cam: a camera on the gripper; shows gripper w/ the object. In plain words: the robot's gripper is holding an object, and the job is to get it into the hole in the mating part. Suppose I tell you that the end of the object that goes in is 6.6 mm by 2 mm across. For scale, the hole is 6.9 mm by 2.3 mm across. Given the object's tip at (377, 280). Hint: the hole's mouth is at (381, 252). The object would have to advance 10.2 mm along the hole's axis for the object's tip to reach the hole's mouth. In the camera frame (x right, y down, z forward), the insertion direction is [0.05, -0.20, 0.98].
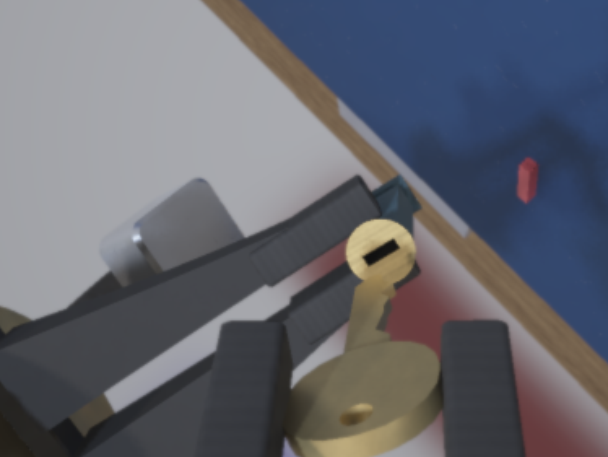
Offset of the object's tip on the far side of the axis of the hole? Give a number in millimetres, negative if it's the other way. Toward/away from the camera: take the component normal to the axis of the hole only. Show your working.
Leading end at (377, 280), hole at (381, 252)
Gap along the axis ≈ 10.2 mm
Pushed straight in, it lands at (379, 258)
Its miss has a component of 6.3 px further from the camera
Scale that way ≈ 5.24 px/mm
Offset = 6.3 / 5.24 = 1.2 mm
Answer: 1.2

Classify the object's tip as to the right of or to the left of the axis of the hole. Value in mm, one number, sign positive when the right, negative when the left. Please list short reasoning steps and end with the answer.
Leading end at (377, 280), hole at (381, 252)
Gap along the axis ≈ 10.2 mm
Pushed straight in, it lands at (379, 258)
Its miss has a component of 1.2 px to the left
Scale that way ≈ 5.53 px/mm
Offset = 1.2 / 5.53 = 0.2 mm
Answer: -0.2

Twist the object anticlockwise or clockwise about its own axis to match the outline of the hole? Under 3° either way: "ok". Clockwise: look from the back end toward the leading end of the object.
Anticlockwise

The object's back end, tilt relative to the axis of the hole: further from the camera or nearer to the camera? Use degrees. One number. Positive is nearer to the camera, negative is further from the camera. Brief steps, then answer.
If it were straight, the object would be seen about 23° from end-on
It's seen about 23° from end-on
Its back end leans 23 - 23 = 0°
Answer: 0

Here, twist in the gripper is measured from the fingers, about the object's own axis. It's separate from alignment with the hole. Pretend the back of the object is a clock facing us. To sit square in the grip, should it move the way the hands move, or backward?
It should move the way the hands move, 16°.

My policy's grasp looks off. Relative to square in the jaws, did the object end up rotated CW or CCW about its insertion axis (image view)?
CCW
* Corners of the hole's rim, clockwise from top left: (361, 256), (393, 237), (400, 248), (368, 267)
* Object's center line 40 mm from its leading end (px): (361, 416)
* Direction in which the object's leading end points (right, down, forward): [0.06, -0.20, 0.98]
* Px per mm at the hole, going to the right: 5.5
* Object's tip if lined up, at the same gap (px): (379, 274)
